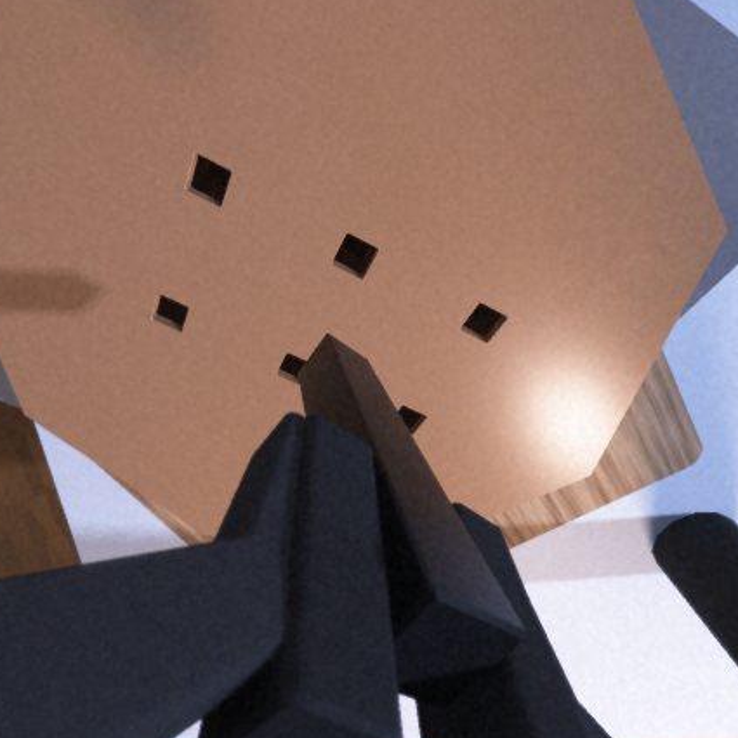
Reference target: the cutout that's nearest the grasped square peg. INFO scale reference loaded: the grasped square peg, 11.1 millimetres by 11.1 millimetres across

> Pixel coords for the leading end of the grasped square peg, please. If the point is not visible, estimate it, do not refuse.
(332, 366)

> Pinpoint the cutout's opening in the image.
(354, 256)

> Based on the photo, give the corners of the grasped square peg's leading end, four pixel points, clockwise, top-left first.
(327, 335), (365, 360), (337, 396), (300, 373)

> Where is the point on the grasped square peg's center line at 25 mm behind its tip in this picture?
(352, 421)

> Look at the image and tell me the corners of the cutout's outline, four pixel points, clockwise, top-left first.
(346, 232), (378, 249), (361, 279), (331, 263)

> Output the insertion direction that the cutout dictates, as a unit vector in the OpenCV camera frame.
[0.09, -0.59, 0.80]

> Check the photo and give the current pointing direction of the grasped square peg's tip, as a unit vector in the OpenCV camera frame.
[-0.14, -0.42, 0.90]

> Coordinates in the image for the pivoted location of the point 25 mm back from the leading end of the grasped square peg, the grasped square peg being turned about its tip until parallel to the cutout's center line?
(318, 446)

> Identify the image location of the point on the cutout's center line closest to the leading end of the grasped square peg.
(337, 360)

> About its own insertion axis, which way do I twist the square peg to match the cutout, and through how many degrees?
Counterclockwise, through 10 degrees.

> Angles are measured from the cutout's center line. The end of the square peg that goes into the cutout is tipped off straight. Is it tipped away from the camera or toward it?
away

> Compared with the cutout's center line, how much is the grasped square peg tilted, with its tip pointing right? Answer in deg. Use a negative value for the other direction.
-11

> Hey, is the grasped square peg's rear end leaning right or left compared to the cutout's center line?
right
